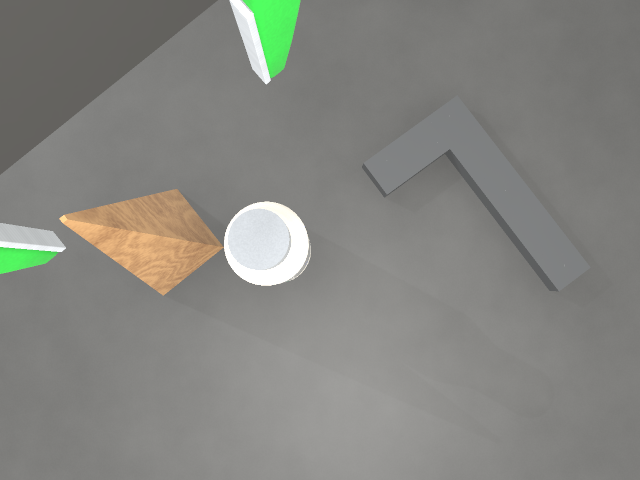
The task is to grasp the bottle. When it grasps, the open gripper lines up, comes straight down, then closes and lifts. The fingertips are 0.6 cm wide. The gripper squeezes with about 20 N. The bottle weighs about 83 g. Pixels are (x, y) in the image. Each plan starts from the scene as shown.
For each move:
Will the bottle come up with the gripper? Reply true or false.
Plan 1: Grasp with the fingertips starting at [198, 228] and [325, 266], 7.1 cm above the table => true
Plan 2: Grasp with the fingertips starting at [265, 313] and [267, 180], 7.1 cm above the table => true
